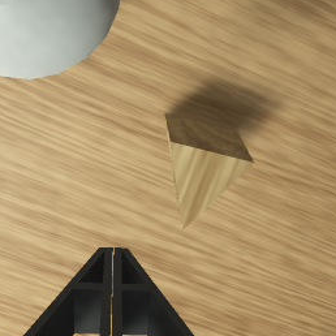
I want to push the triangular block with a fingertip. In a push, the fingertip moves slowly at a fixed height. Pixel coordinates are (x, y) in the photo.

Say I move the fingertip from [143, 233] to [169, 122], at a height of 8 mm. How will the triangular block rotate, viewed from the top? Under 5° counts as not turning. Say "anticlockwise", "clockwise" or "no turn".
clockwise
